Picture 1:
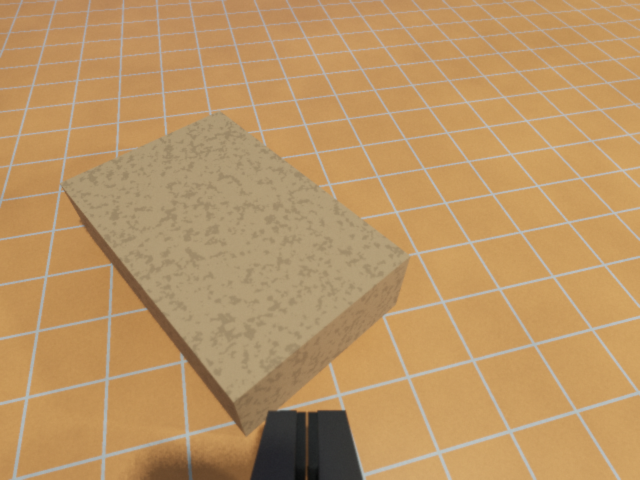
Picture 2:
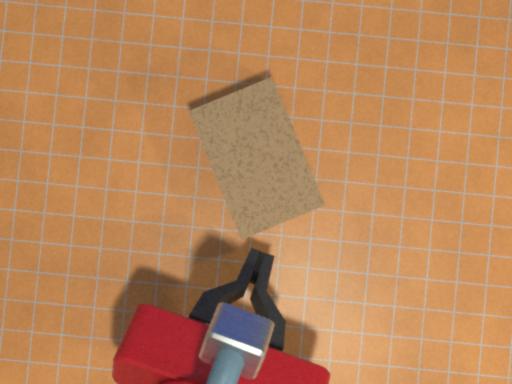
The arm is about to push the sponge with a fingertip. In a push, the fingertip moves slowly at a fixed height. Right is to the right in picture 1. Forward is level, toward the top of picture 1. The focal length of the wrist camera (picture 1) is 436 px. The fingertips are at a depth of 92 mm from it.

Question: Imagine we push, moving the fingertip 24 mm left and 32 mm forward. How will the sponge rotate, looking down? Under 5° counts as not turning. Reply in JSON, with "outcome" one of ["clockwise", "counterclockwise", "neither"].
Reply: {"outcome": "clockwise"}

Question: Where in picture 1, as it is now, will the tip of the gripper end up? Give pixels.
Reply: (217, 310)

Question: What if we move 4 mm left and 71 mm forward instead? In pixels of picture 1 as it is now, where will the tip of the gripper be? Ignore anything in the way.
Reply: (298, 203)

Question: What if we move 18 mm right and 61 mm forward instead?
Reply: (369, 229)

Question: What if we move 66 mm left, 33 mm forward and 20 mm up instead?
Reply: (12, 256)
